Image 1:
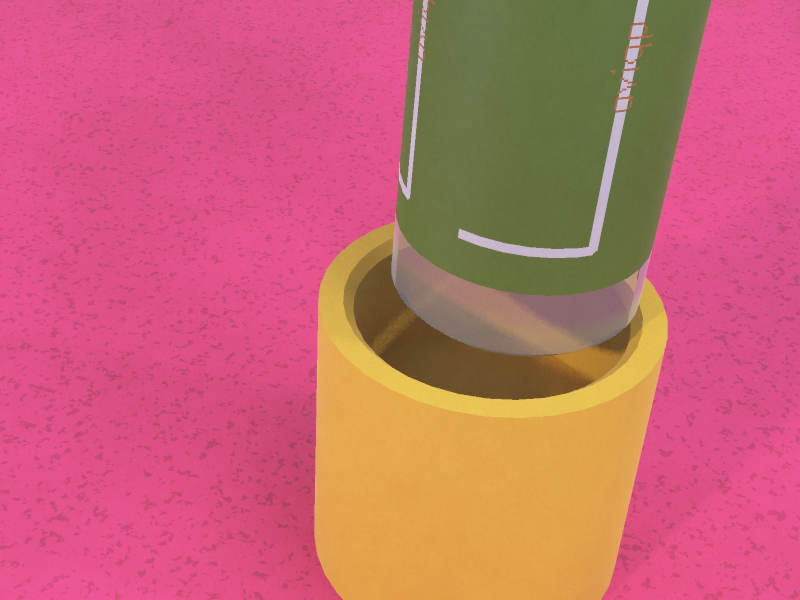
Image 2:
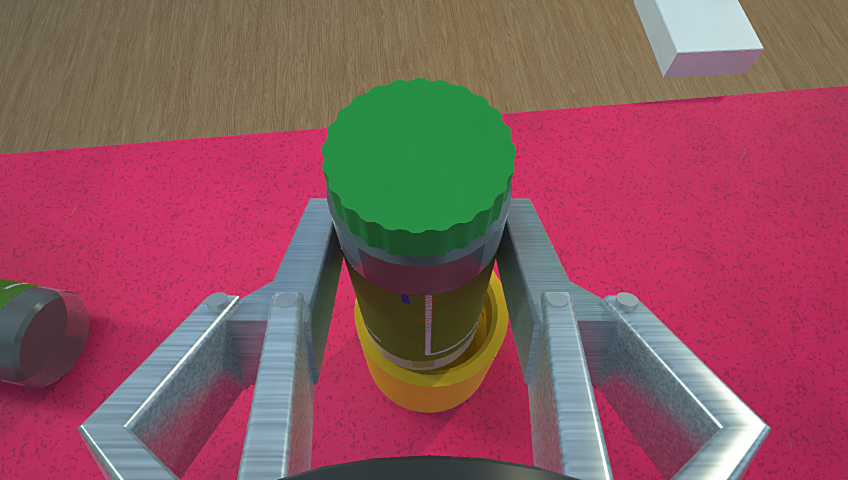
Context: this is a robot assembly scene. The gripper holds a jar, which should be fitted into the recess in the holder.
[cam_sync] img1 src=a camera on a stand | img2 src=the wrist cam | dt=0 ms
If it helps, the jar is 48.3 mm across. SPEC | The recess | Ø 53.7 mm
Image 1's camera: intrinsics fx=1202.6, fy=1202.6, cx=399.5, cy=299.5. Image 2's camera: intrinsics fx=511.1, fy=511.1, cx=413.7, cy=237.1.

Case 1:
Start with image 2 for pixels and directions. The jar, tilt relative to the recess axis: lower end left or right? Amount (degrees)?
right, 1.1 deg

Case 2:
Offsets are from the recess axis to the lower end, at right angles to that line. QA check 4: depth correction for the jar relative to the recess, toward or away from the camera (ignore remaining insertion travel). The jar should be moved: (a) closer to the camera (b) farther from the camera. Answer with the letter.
b

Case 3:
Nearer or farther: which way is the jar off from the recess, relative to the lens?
Nearer

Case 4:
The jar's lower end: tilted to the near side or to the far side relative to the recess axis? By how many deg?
near side, 0.8 deg
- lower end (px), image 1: (514, 284)
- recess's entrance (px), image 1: (492, 302)
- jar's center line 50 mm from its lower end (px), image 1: (551, 46)
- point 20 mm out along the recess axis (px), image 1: (503, 213)
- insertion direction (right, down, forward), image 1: [-0.05, 0.81, 0.58]
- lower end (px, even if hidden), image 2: (421, 315)
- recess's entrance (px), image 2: (431, 308)
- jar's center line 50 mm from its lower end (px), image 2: (420, 264)
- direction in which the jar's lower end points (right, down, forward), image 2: [0.02, 0.48, 0.88]
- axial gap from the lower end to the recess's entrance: 1.7 mm
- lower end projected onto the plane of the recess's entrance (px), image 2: (421, 316)
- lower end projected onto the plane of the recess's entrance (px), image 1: (513, 291)
